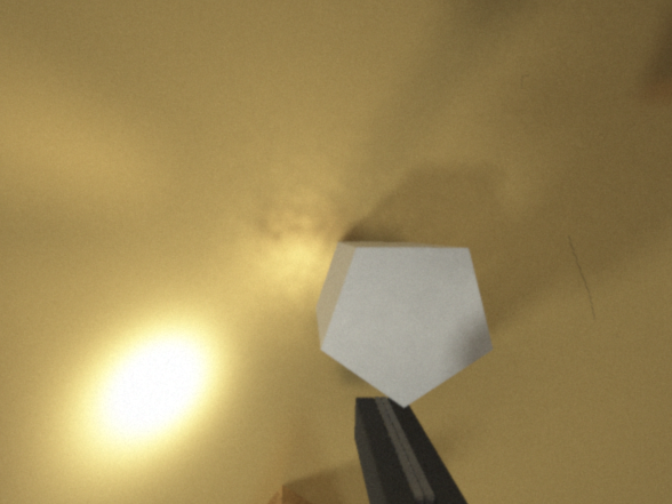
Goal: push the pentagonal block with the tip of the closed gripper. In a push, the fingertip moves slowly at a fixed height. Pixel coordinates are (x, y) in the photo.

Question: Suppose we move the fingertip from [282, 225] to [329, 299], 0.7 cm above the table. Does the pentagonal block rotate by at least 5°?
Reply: Yes.
